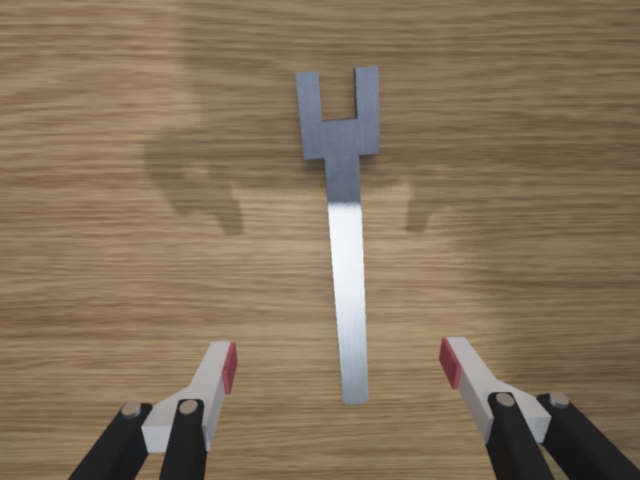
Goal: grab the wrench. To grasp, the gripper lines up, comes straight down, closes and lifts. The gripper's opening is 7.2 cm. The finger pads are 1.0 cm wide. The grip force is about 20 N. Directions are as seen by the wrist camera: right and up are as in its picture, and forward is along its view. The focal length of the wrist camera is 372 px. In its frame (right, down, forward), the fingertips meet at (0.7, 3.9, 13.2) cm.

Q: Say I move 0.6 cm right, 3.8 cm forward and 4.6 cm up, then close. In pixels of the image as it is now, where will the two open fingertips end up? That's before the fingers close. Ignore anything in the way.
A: (267, 226) and (425, 224)

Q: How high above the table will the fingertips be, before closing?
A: 0.5 cm

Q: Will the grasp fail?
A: No.
